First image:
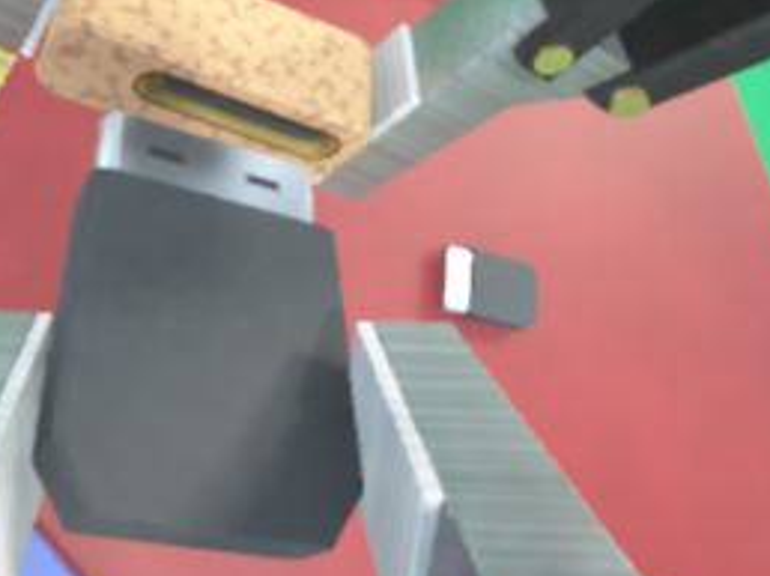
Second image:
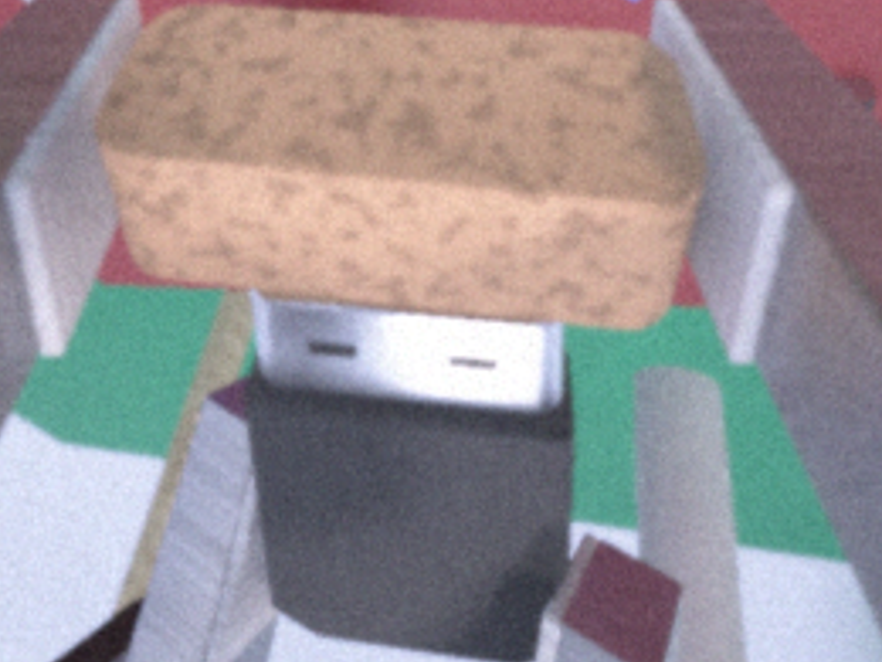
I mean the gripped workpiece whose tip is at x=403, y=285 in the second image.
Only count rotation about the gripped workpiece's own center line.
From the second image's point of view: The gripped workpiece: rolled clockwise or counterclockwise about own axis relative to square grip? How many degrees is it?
23 deg counterclockwise
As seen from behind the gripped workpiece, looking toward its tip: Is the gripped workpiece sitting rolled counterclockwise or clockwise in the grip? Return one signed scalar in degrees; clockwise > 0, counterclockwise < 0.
23
